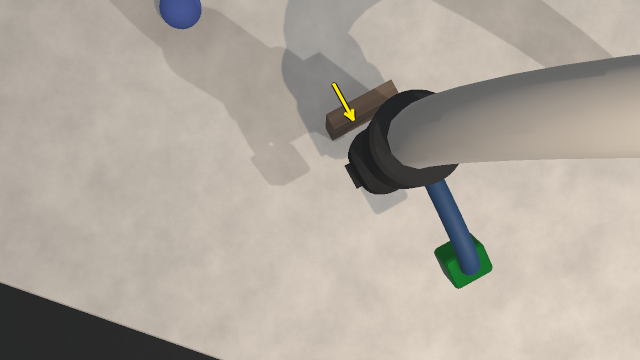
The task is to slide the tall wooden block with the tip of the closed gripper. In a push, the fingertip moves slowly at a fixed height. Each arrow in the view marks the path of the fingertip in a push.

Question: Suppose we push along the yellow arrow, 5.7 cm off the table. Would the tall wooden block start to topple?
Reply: Yes.
